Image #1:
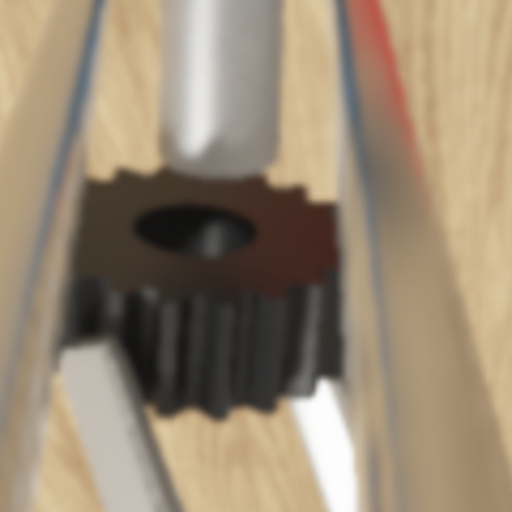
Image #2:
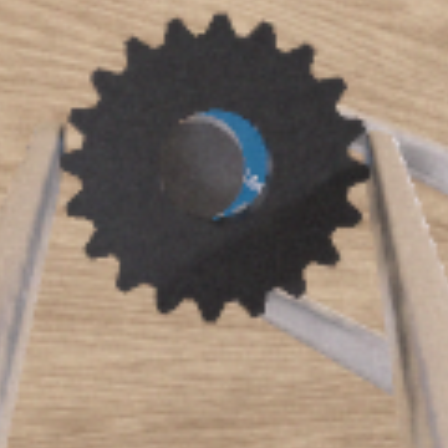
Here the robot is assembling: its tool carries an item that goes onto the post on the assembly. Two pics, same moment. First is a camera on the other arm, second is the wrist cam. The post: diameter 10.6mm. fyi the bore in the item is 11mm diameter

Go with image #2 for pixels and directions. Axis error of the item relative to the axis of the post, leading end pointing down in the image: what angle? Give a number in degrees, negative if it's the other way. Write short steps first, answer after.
Leading end at (213, 163)
10 mm back along its center line: (215, 167)
If it were straight, that would be at (212, 170)
The difference has a component of 3.0 px up in the image
At about 10.41 px/mm, that's 3.0 / 10.41 = 0.3 mm
Its rear end leans asin(0.3 / 10) = 2° that way, so its leading end points down in the image
Answer: 2

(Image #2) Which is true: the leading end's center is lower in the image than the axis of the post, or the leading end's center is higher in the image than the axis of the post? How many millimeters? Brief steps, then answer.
Leading end at (213, 163), post at (195, 170)
Gap along the axis ≈ 6.8 mm
Pushed straight on, it lands at (213, 159)
Its miss has a component of 11.7 px up in the image
Scale that way ≈ 9.47 px/mm
Offset = 11.7 / 9.47 = 1.2 mm
Answer: higher, 1.2 mm

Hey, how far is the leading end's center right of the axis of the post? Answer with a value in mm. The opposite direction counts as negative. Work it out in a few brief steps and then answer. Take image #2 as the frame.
Leading end at (213, 163), post at (195, 170)
Gap along the axis ≈ 6.8 mm
Pushed straight on, it lands at (213, 159)
Its miss has a component of 18.4 px right
Scale that way ≈ 9.52 px/mm
Offset = 18.4 / 9.52 = 1.9 mm
Answer: 1.9
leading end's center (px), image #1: (194, 229)
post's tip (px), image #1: (219, 153)
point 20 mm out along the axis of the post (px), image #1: (214, 353)
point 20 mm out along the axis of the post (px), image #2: (192, 186)
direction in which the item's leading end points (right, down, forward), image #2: [-0.01, 0.09, 1.00]
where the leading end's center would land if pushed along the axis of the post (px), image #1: (196, 157)
